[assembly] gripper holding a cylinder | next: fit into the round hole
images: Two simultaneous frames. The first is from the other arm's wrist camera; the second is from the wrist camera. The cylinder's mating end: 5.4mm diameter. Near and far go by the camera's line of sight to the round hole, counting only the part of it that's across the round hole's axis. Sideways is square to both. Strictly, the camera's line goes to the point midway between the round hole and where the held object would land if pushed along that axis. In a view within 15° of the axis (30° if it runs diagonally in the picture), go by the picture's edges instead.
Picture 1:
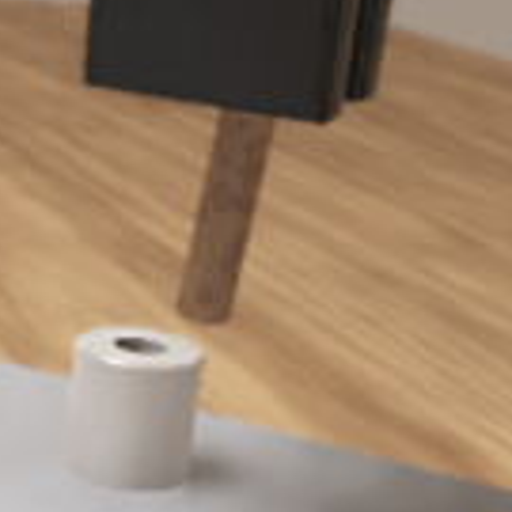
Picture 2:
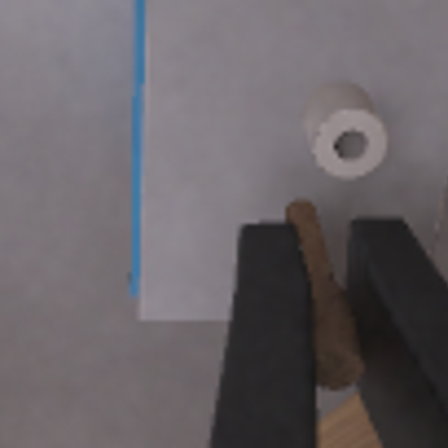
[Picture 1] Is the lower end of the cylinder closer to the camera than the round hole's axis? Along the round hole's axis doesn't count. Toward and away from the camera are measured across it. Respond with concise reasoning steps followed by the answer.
Picture 1: tip at (201, 319), round hole at (140, 345)
Picture 2: tip at (300, 210), round hole at (351, 145)
Let g be the gap along the axis, d the offset away from picture 1's camera, and s the offset to the right in picture 1
s ≈ 5.8 mm
In picture 1 it looks 3.4 mm out along the axis: 0.96 g + 0.28 d = 3.4
In picture 2 it looks -12.6 mm across the axis (right is positive): 0.99 d - 0.14 s = -12.6
Solving: g = 7.0 mm, d = -11.9 mm
=> yes
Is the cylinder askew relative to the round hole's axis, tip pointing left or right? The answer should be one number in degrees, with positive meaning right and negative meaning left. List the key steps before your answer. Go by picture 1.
Tip at (201, 319)
20 mm back along its center line: (246, 123)
If it were straight, that would be at (229, 119)
The difference has a component of 16.9 px right
At about 10.5 px/mm, that's 16.9 / 10.5 = 1.6 mm
Its tail end leans asin(1.6 / 20) = 5° that way, so its tip points left
=> -5
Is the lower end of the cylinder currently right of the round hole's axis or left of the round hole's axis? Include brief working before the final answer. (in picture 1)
Tip at (201, 319), round hole at (140, 345)
Gap along the axis ≈ 7.1 mm
Pushed straight in, it lands at (191, 387)
Its miss has a component of 56.0 px right
Scale that way ≈ 9.73 px/mm
Offset = 56.0 / 9.73 = 5.8 mm
=> right
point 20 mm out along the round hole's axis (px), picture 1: (165, 161)
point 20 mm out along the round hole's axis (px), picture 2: (374, 200)
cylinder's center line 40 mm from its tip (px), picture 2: (337, 368)
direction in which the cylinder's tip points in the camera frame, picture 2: [-0.04, -0.66, 0.75]
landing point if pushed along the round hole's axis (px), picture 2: (294, 190)
